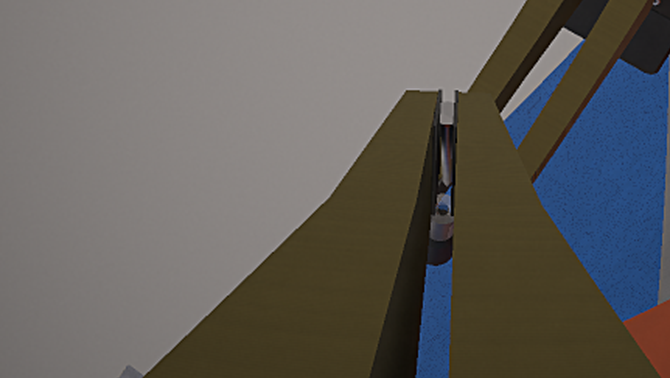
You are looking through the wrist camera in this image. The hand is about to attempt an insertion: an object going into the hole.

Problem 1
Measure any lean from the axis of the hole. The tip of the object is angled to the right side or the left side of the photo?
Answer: It is angled to the right side.

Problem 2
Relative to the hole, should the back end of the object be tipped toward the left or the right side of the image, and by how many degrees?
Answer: Toward the right side, 5.1 degrees

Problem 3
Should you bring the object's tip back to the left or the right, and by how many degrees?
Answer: The left, 5.1°

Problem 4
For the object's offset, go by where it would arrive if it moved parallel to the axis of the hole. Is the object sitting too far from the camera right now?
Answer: Yes

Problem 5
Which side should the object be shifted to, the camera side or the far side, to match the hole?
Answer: The camera side, 2.2 mm.
